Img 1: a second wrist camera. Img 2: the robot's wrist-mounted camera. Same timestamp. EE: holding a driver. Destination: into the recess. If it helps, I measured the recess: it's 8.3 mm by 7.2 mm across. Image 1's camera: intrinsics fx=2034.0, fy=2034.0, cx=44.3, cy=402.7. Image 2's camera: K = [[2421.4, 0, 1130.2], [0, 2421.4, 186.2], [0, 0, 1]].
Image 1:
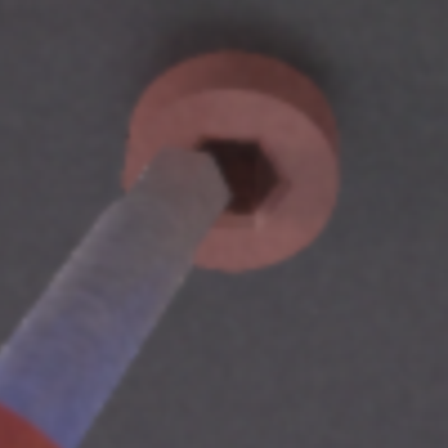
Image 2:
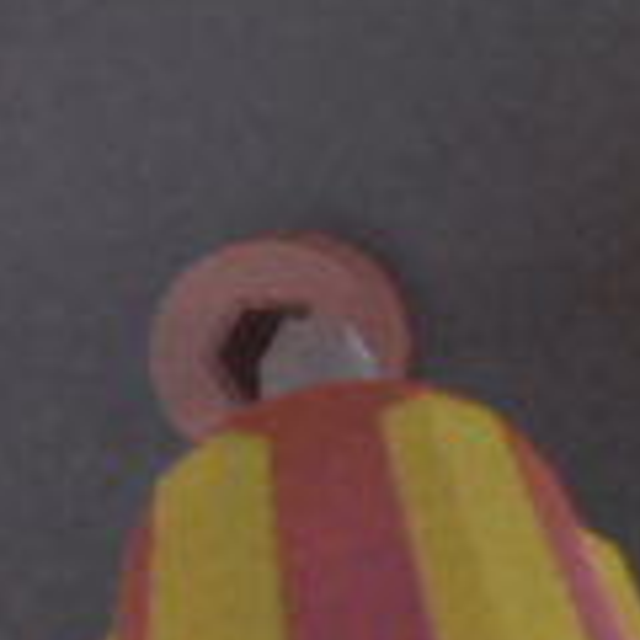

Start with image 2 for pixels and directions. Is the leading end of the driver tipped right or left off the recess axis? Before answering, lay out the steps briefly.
Leading end at [316, 362]
50 mm back along its center line: [356, 590]
If it were straight, that would be at [101, 535]
The difference has a component of 243.1 px right
At about 18.85 px/mm, that's 243.1 / 18.85 = 12.9 mm
Its rear end leans asin(12.9 / 50) = 15° that way, so its leading end points left
=> Left

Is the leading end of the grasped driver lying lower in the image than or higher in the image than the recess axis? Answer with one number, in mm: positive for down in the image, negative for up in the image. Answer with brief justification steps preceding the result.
Leading end at [316, 362], recess at [270, 357]
Gap along the axis ≈ 1.0 mm
Pushed straight in, it lands at [320, 359]
Its miss has a component of 3.1 px down in the image
Scale that way ≈ 13.19 px/mm
Offset = 3.1 / 13.19 = 0.2 mm
=> 0.2

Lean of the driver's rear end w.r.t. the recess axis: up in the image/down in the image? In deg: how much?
Down, 5 degrees

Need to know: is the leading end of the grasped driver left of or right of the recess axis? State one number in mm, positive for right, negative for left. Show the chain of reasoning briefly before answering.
Leading end at [316, 362], recess at [270, 357]
Gap along the axis ≈ 1.0 mm
Pushed straight in, it lands at [320, 359]
Its miss has a component of 49.4 px right
Scale that way ≈ 13.76 px/mm
Offset = 49.4 / 13.76 = 3.6 mm
=> 3.6
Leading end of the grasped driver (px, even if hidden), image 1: [186, 185]
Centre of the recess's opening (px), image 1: [230, 182]
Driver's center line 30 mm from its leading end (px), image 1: [55, 373]
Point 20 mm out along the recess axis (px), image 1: [220, 328]
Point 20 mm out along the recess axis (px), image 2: [194, 413]
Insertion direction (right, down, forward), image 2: [-0.10, -0.12, 0.99]
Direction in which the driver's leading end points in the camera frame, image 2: [-0.35, -0.19, 0.92]
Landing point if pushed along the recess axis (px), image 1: [186, 178]

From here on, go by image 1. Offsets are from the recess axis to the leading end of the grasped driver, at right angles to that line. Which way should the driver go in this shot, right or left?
It should go right.

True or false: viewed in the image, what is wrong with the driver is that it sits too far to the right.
False
